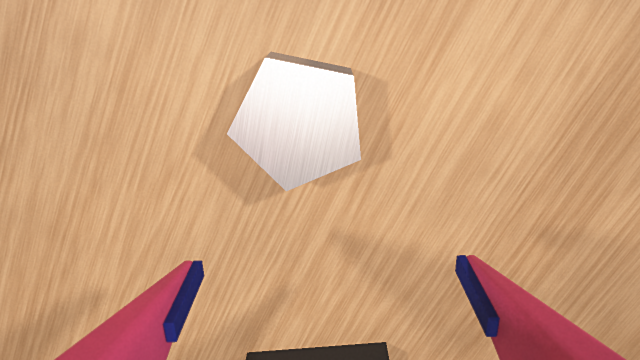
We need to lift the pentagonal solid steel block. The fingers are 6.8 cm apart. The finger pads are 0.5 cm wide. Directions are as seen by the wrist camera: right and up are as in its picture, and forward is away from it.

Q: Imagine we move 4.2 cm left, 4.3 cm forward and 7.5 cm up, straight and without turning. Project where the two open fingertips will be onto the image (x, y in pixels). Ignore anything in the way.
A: [119, 38] and [305, 33]

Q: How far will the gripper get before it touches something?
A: About 5.6 cm
